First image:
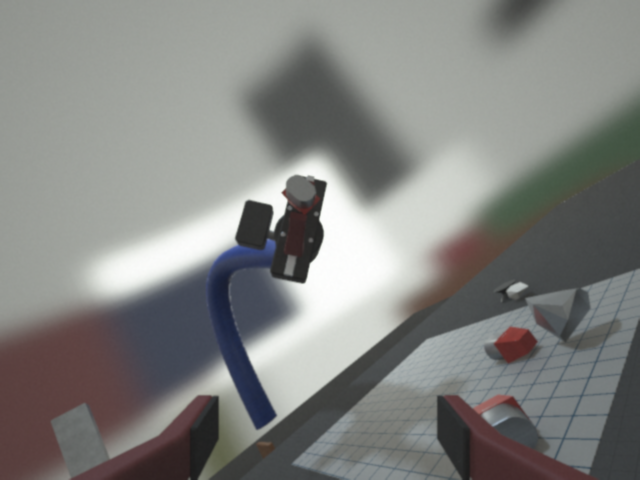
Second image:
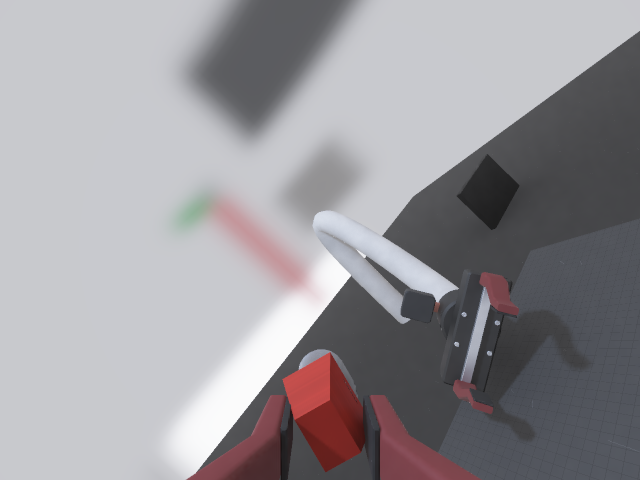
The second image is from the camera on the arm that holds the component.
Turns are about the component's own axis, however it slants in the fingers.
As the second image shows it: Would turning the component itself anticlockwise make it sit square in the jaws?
no
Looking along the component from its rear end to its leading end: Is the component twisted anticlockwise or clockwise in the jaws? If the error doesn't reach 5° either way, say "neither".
anticlockwise
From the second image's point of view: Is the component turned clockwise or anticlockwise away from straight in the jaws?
anticlockwise
